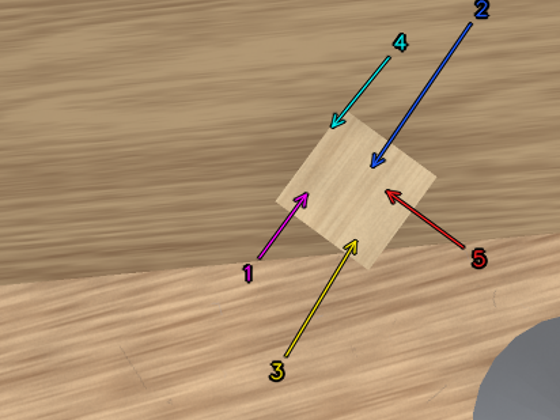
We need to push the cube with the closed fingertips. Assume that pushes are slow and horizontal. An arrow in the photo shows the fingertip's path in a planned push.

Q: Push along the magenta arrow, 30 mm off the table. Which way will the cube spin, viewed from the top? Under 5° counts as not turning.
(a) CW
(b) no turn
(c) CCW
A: a
